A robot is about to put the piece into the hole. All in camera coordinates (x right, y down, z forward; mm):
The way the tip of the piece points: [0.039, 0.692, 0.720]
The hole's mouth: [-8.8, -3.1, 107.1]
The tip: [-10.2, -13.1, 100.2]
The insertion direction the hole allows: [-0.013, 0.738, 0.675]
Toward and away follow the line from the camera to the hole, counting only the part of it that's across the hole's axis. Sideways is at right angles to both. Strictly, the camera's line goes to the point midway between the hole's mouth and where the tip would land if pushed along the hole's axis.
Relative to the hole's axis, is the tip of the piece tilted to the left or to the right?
right
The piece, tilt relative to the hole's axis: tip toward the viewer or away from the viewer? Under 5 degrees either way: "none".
none
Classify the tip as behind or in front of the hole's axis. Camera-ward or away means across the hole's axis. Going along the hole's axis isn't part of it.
behind
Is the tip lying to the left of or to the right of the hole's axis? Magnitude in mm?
1.3 mm left
